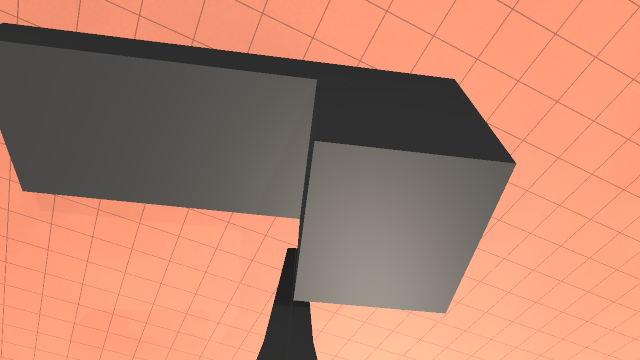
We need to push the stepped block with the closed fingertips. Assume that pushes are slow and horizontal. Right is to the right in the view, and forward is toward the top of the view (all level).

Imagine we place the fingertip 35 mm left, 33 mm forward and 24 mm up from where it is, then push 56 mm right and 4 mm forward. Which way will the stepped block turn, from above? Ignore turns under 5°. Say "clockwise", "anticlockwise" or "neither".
anticlockwise
